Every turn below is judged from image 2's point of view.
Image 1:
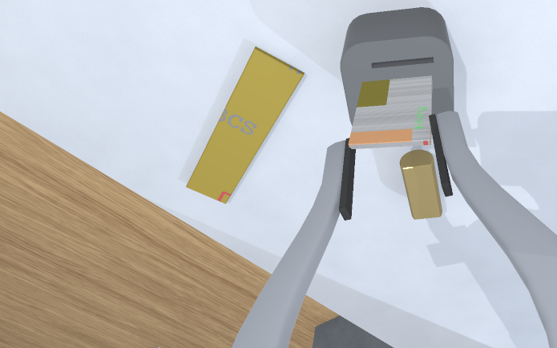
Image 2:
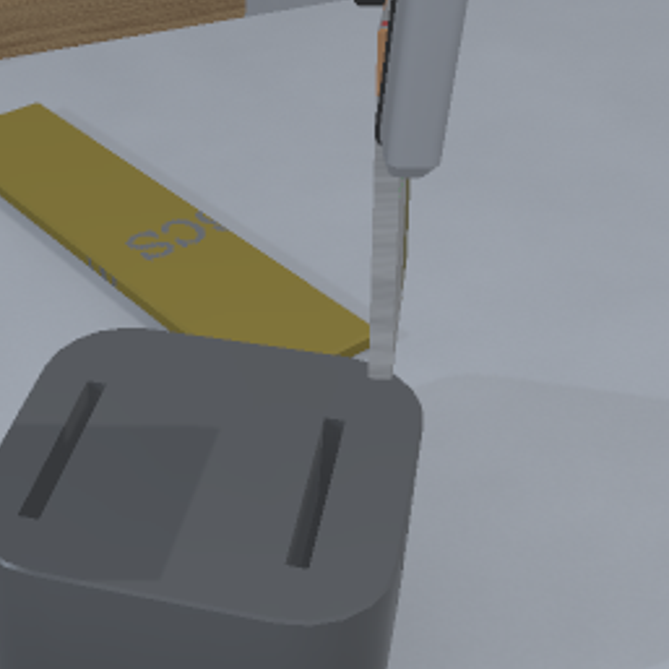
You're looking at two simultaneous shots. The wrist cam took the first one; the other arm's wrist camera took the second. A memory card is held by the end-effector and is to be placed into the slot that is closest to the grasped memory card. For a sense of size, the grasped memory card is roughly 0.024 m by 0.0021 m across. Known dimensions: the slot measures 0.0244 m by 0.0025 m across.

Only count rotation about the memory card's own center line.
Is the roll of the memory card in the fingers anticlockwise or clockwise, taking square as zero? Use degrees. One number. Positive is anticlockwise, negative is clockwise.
-9

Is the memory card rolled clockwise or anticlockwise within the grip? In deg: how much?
clockwise, 9°
